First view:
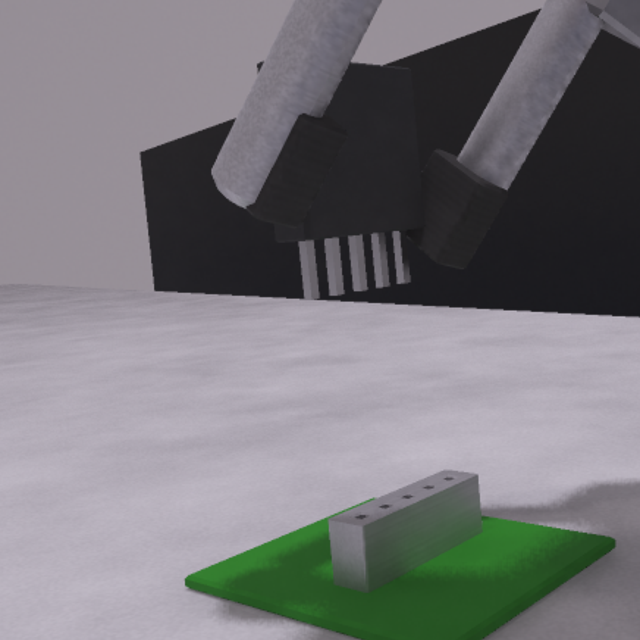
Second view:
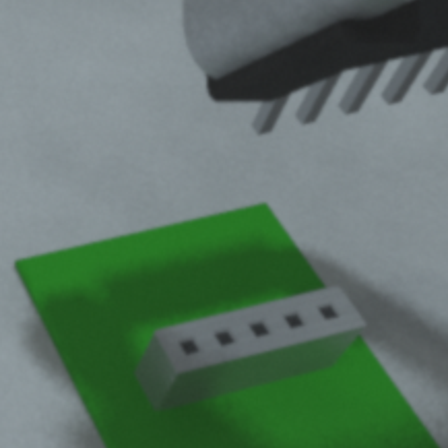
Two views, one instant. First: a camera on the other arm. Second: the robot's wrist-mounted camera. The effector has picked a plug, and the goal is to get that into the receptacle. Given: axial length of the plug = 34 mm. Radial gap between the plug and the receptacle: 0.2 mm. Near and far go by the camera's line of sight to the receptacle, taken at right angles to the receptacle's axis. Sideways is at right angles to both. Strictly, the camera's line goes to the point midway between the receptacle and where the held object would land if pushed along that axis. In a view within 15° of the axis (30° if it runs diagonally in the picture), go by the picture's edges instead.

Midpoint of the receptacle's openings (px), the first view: (407, 495)
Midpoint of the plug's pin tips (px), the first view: (360, 290)
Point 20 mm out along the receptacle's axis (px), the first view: (396, 365)
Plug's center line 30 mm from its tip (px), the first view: (341, 92)
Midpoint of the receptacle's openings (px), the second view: (260, 328)
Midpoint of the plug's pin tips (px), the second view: (347, 108)
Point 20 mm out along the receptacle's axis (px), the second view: (329, 223)
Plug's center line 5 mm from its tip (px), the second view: (370, 70)
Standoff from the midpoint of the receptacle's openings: 31 mm
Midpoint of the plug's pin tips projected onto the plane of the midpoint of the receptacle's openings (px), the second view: (237, 293)
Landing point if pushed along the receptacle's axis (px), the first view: (378, 490)
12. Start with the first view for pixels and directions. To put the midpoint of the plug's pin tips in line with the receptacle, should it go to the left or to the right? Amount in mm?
Right, 4 mm
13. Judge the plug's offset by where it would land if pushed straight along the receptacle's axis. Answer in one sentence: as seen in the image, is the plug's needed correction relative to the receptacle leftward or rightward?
Its needed correction is rightward.
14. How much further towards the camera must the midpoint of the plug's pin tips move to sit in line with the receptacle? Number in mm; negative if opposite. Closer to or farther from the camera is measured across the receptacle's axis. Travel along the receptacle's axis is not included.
4
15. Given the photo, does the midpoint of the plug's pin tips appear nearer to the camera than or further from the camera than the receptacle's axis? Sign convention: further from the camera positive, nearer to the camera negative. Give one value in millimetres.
4
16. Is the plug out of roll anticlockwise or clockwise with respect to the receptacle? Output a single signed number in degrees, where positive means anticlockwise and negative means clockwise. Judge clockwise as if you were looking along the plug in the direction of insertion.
0
